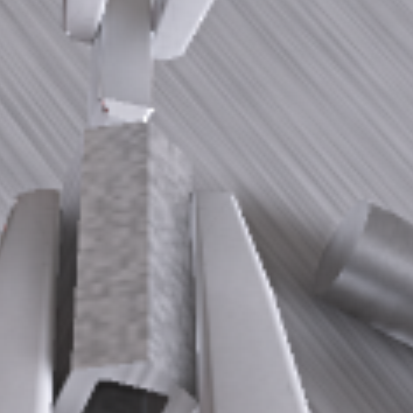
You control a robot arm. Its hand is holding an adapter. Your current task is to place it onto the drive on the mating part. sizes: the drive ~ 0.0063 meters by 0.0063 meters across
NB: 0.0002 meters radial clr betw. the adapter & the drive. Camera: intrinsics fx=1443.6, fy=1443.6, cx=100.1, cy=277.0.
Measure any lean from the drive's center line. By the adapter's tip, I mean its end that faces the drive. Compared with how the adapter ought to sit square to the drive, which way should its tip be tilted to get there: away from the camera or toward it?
Away from the camera
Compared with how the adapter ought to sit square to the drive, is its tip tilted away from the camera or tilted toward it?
Toward it
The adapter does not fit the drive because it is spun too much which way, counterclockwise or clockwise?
clockwise
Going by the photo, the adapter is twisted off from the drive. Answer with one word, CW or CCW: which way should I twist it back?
CCW
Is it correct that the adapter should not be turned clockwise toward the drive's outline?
Yes
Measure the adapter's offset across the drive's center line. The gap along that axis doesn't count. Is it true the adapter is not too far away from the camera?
Yes
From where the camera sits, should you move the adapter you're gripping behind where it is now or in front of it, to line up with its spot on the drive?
Behind
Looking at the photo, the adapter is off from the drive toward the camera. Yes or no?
Yes
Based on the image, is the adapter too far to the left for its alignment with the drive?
No
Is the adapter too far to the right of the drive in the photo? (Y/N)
Y
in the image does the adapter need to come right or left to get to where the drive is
left
